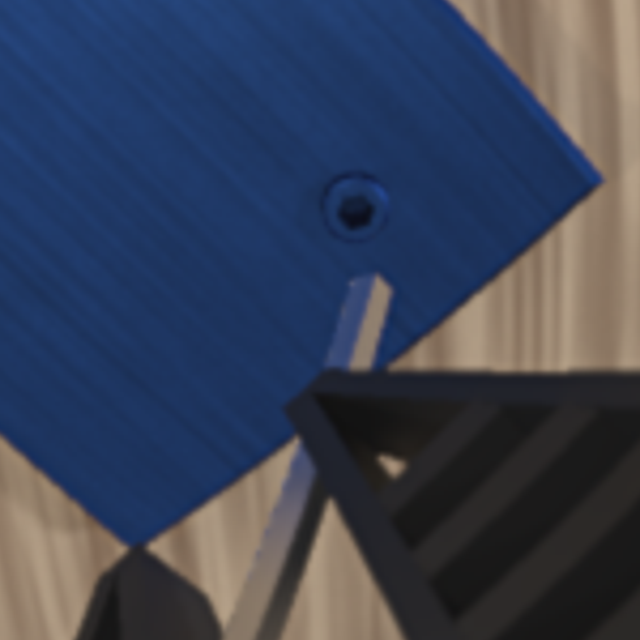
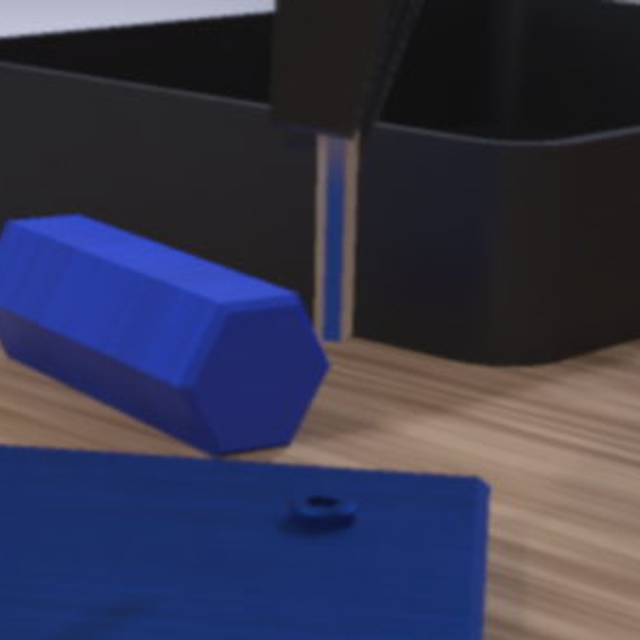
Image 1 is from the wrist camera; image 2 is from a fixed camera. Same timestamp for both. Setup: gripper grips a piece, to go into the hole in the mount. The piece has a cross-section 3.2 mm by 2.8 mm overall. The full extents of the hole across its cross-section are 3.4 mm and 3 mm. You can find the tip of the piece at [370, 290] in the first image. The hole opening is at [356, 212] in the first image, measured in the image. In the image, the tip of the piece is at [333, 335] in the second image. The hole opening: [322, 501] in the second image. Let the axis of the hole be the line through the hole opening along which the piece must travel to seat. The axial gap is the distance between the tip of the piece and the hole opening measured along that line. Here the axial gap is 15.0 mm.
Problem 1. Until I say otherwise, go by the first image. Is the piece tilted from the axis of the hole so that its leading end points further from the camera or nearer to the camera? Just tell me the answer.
Nearer
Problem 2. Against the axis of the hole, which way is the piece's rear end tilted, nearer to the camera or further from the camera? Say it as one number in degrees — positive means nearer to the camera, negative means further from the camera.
-10
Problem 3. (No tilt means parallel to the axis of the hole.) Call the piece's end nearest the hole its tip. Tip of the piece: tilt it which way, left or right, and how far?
16° to the left
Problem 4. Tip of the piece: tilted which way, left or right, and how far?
16° to the right
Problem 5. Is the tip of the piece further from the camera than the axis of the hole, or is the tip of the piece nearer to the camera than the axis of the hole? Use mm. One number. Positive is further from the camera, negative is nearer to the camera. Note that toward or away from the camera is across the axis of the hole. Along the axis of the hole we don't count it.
0.1
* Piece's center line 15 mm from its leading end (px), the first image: [323, 439]
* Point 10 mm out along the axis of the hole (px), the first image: [364, 260]
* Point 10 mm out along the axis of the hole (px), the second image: [329, 391]
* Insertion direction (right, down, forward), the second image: [-0.02, 0.93, 0.37]
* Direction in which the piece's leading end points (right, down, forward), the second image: [0.04, 0.77, 0.64]
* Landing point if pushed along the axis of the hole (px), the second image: [323, 501]
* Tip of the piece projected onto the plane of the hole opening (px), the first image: [356, 212]
